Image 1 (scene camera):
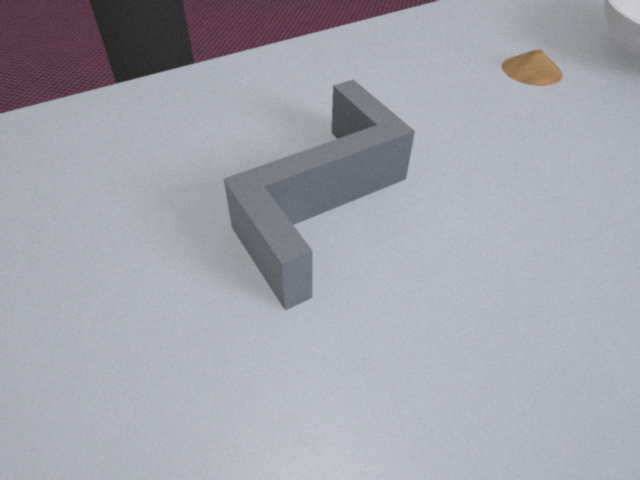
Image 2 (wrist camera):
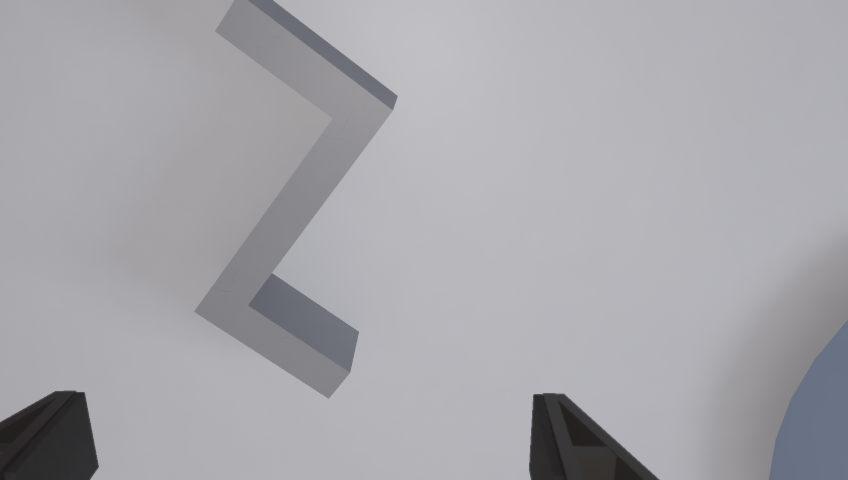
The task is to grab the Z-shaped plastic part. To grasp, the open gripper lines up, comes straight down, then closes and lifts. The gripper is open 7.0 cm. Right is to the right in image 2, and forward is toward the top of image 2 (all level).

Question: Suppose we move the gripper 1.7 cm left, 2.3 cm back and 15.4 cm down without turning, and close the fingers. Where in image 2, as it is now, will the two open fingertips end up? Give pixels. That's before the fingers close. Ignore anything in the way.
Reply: (244, 239) and (429, 239)

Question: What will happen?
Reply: A finger hits the Z-shaped plastic part on the way in.

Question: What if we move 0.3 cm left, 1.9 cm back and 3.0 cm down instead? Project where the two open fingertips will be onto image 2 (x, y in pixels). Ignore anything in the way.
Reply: (156, 419) and (490, 421)
